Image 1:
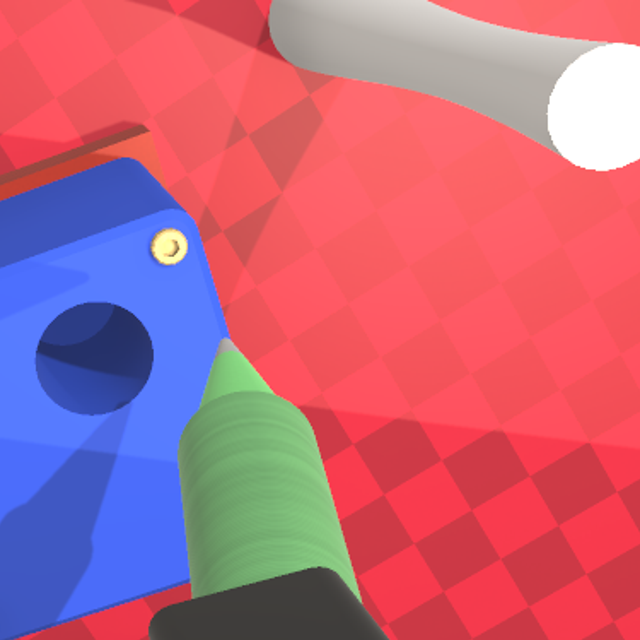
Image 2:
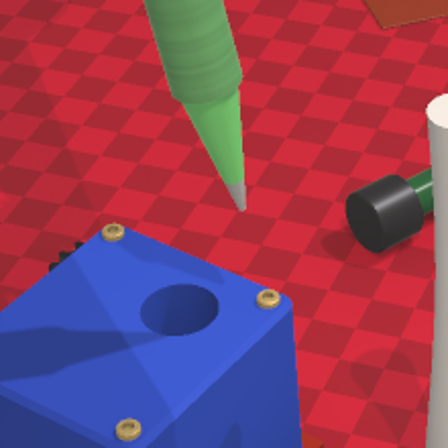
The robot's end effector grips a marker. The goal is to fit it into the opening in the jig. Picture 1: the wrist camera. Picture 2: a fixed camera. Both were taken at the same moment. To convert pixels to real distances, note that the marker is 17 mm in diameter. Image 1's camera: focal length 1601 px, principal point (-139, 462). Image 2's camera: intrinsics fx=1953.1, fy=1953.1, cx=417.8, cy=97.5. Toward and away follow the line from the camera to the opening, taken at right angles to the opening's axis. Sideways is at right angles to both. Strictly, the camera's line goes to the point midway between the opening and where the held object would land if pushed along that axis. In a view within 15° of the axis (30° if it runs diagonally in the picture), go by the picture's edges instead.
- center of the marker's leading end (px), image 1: (225, 343)
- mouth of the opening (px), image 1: (94, 359)
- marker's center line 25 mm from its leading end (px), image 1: (239, 415)
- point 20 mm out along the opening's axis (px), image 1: (111, 395)
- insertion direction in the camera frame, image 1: [0.00, -0.35, 0.94]
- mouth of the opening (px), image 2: (179, 309)
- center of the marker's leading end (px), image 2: (242, 208)
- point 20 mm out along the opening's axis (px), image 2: (172, 247)
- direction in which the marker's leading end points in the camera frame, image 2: [0.18, 0.83, 0.53]
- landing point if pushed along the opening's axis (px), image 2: (251, 317)
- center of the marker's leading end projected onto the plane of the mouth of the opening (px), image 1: (181, 285)
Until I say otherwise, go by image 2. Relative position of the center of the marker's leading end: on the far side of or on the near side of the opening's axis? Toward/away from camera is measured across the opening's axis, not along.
near side
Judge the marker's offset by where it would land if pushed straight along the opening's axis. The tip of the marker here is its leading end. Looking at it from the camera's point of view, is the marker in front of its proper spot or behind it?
front
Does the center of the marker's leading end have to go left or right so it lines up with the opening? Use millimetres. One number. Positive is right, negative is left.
-17.7
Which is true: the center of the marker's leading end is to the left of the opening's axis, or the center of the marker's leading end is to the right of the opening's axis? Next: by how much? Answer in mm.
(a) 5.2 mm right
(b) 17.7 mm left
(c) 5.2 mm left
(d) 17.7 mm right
d
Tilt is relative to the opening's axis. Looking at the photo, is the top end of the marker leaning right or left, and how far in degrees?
Left, 9°
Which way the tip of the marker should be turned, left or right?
It should be turned to the left.
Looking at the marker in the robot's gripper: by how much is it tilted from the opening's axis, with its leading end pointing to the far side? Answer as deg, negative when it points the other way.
-3
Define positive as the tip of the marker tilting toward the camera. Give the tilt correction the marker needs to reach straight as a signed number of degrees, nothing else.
-3
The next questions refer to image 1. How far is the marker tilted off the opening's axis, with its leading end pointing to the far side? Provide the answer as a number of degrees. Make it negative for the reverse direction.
-1
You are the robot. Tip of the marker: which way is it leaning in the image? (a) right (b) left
a
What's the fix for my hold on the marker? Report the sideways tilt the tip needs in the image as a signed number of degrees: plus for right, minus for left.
-9°
